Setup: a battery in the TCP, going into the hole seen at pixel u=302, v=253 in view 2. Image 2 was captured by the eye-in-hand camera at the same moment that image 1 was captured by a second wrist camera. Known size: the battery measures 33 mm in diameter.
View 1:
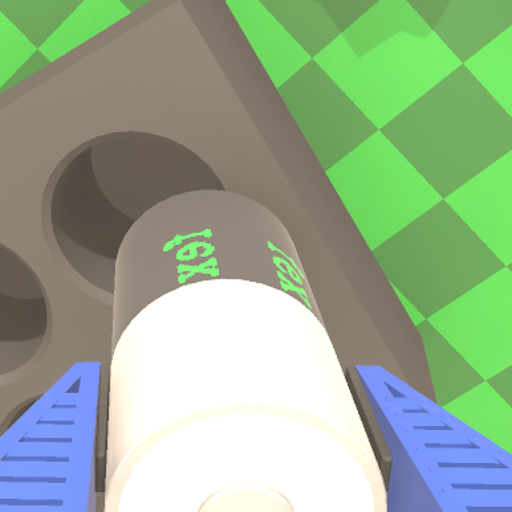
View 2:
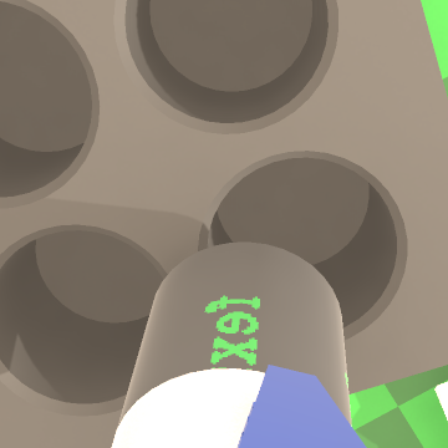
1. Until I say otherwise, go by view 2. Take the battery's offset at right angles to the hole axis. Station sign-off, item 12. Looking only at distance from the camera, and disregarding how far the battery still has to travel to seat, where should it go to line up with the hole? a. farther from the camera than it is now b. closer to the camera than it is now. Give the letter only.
b

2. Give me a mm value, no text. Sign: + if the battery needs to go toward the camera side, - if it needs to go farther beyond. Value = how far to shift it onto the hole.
10.8

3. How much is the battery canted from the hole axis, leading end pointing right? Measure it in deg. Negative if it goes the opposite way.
3.8

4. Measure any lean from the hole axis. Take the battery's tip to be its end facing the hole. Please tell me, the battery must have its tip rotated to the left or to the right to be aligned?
To the left.

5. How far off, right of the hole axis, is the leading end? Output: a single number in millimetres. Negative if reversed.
-10.7

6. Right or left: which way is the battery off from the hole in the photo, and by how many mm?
Left, 10.7 mm

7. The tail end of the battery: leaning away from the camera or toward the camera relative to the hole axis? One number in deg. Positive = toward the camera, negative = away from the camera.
-9.6

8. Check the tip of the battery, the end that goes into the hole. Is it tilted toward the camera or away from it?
Toward the camera

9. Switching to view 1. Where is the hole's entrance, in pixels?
(135, 224)

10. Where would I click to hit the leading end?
(205, 272)

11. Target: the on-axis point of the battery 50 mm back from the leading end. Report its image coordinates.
(235, 456)

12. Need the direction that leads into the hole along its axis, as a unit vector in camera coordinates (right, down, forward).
[0.20, -0.37, 0.90]

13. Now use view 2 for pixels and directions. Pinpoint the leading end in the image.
(246, 324)

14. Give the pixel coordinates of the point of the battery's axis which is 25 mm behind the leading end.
(236, 426)

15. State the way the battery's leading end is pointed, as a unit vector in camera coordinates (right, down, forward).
[0.03, -0.39, 0.92]

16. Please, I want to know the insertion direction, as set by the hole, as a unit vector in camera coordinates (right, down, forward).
[-0.02, -0.23, 0.97]

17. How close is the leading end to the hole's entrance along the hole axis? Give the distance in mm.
3.8 mm

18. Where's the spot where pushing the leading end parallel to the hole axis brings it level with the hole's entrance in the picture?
(246, 315)

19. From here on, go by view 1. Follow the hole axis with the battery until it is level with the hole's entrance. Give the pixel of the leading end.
(207, 263)
